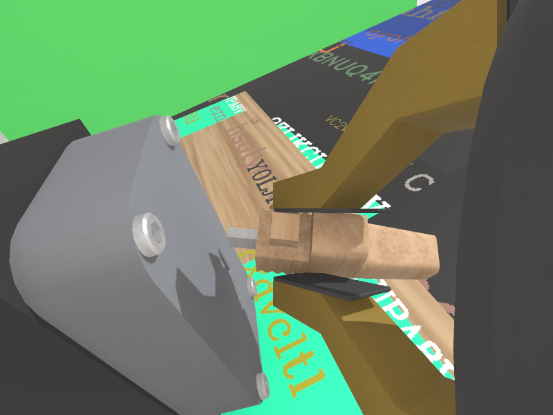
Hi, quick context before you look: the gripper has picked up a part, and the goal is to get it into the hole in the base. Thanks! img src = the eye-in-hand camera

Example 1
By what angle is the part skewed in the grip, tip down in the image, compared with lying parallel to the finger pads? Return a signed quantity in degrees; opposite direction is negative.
-5

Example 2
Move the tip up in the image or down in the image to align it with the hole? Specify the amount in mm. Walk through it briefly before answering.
Tip at (229,238), hole at (225,261)
Gap along the axis ≈ 5.4 mm
Pushed straight in, it lands at (208,243)
Its miss has a component of 21.6 px up in the image
Scale that way ≈ 3.78 px/mm
Offset = 21.6 / 3.78 = 5.7 mm
=> 5.7 mm down

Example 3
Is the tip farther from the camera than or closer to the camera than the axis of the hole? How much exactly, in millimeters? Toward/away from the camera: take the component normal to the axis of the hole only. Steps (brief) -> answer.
Tip at (229,238), hole at (225,261)
Gap along the axis ≈ 5.4 mm
Pushed straight in, it lands at (208,243)
Its miss has a component of 11.2 px closer to the camera
Scale that way ≈ 0.98 px/mm
Offset = 11.2 / 0.98 = 11.4 mm
=> 11.4 mm closer

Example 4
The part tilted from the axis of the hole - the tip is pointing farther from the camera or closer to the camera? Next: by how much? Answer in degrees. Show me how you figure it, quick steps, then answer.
If it were straight, the part would be seen about 78° from end-on
It's seen about 81° from end-on
Its back end leans 81 - 78 = 3° farther from the camera, so its tip points closer to the camera
=> 3 degrees closer

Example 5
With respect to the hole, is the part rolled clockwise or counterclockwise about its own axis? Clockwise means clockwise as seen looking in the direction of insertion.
Counterclockwise

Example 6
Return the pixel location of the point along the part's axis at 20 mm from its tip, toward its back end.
(309,246)

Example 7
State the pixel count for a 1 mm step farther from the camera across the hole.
0.9

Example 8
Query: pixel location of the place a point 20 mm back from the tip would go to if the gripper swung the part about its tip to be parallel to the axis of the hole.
(307,215)

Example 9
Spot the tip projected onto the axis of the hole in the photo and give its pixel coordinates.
(243,256)
